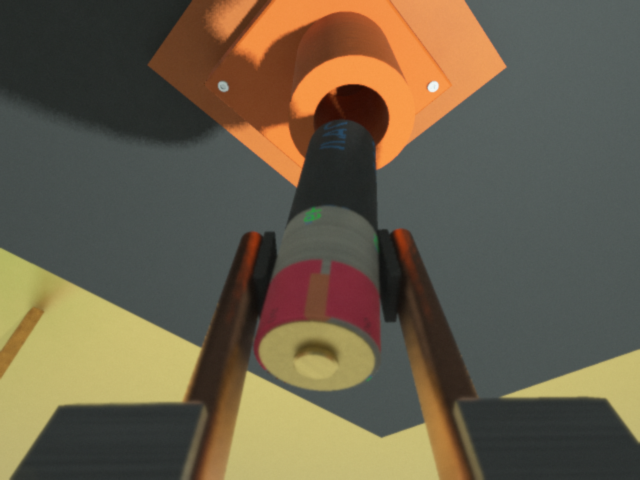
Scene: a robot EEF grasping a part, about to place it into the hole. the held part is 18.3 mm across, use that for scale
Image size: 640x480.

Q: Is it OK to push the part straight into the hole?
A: Not yet. Swing the part's back end 5.3° to the right and 3.5° away from the viewer, pivoting on its tip. Shift the part 0.34 cm to the right and 0.45 cm toward the viewer. Then guide it straight in.
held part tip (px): [341, 151]
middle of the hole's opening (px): [351, 122]
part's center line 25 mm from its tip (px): [335, 203]
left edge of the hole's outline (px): [313, 127]
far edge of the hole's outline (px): [354, 155]
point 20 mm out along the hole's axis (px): [356, 159]
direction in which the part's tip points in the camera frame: [0.10, -0.63, 0.77]
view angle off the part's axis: 26.4°

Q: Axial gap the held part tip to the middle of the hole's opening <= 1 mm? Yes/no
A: no
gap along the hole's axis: 0.75 cm
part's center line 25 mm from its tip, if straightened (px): [346, 207]
